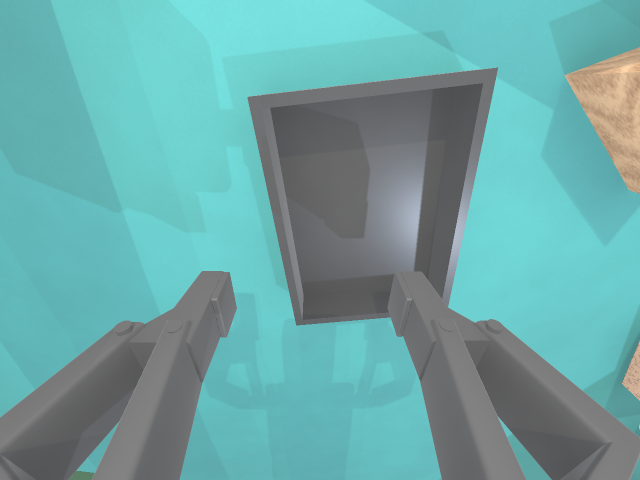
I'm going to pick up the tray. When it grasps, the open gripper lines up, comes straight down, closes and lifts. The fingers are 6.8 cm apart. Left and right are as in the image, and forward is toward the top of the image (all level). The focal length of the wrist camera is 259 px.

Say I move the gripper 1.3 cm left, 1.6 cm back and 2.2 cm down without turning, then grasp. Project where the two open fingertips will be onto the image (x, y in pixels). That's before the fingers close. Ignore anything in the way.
(225, 284) and (352, 284)

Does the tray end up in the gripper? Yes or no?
Yes

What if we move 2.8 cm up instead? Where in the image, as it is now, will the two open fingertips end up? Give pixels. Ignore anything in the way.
(211, 347) and (411, 346)

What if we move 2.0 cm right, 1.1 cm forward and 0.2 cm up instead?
(277, 272) and (444, 272)

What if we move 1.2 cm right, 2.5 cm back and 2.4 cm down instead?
(274, 294) and (394, 294)

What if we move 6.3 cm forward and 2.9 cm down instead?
(226, 122) and (393, 125)

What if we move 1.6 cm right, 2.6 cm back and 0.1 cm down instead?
(276, 329) and (414, 329)

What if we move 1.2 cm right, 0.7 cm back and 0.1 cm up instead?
(264, 302) and (416, 302)

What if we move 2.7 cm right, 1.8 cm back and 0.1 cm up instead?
(298, 322) and (442, 321)

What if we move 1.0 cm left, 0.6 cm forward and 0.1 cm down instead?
(207, 277) and (367, 277)
